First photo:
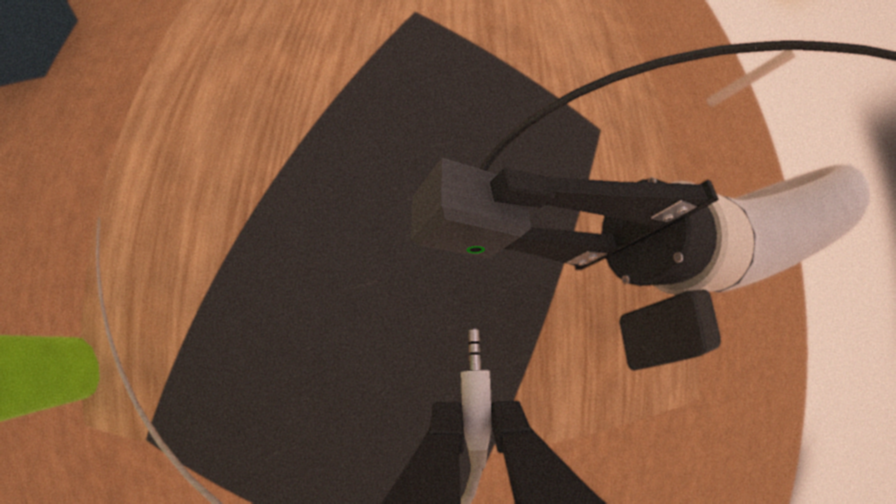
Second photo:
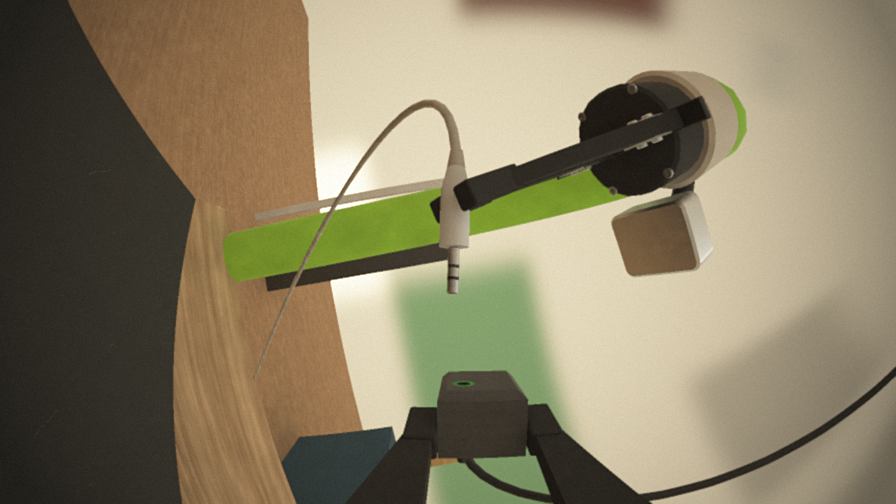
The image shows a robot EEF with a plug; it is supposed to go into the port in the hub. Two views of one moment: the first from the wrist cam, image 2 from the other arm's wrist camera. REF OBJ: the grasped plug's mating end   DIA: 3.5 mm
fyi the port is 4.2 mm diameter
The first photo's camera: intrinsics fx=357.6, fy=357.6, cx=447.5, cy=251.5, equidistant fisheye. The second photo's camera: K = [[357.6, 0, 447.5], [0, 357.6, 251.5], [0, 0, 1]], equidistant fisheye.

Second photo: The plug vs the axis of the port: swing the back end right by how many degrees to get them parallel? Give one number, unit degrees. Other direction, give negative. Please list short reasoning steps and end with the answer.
Tip at (452, 294)
30 mm back along its center line: (455, 195)
If it were straight, that would be at (451, 195)
The difference has a component of 3.5 px right
At about 3.28 px/mm, that's 3.5 / 3.28 = 1.1 mm
Its back end leans asin(1.1 / 30) = 2° that way, so its tip points left
So: -2
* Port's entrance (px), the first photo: (475, 249)
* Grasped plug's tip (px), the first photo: (473, 329)
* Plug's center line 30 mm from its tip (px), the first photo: (477, 422)
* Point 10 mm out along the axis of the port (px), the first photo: (476, 277)
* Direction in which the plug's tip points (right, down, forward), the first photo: [-0.02, -0.90, 0.43]
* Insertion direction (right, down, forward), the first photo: [-0.01, -0.92, 0.40]
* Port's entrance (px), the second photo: (463, 383)
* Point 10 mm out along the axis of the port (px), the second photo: (463, 351)
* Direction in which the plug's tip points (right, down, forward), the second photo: [-0.03, 0.99, -0.12]
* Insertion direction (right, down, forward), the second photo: [0.01, 0.99, -0.13]
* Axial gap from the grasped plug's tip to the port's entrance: 26.9 mm
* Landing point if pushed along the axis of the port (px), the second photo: (452, 383)
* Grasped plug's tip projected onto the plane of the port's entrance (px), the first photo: (471, 253)
